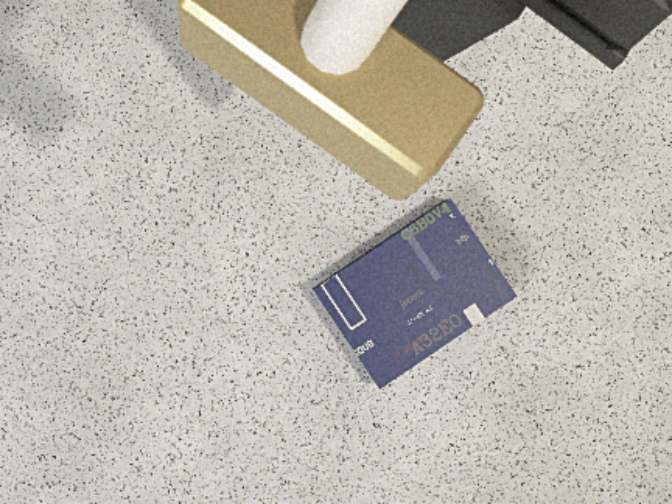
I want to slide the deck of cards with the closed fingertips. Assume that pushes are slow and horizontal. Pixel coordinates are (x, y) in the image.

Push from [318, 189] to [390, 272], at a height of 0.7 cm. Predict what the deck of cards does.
It slides along with almost no turn.
